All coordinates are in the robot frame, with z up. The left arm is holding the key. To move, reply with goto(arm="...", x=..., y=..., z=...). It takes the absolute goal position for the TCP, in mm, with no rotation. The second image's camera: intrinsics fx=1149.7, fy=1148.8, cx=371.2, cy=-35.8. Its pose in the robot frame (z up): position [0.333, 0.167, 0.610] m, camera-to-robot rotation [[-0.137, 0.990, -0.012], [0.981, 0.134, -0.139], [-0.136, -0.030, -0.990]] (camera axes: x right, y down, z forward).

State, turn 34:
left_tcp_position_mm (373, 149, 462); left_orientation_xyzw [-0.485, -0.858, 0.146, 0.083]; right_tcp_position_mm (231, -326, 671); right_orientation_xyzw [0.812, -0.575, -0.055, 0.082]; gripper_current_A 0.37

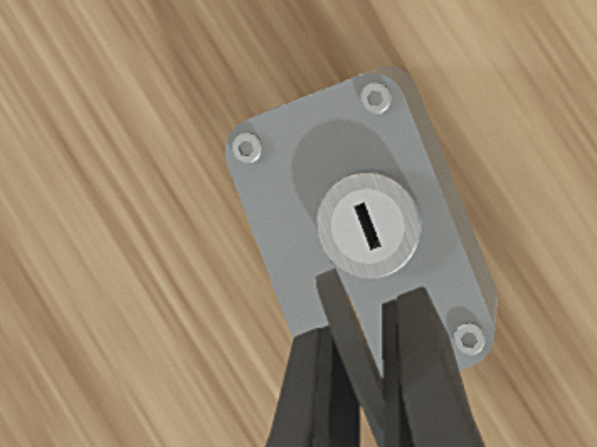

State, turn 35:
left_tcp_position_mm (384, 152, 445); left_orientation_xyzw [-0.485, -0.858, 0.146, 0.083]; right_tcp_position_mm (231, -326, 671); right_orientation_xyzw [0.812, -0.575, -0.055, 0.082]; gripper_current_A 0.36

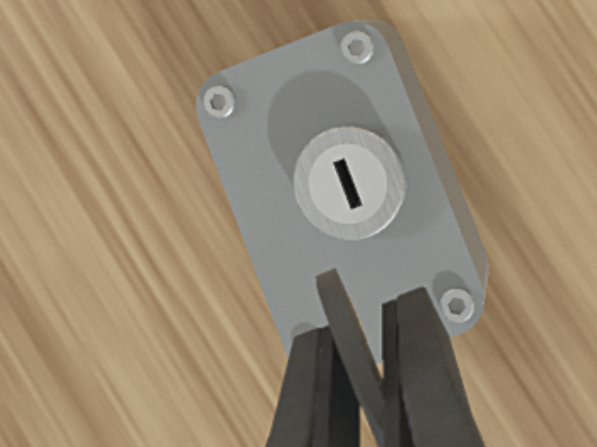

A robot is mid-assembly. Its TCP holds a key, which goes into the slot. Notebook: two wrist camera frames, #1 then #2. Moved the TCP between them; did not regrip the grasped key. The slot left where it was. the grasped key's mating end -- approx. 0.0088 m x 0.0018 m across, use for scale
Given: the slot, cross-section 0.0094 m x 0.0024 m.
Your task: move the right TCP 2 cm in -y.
goto(arm="right", x=231, y=-346, z=671)
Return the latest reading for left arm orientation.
[-0.485, -0.858, 0.146, 0.083]
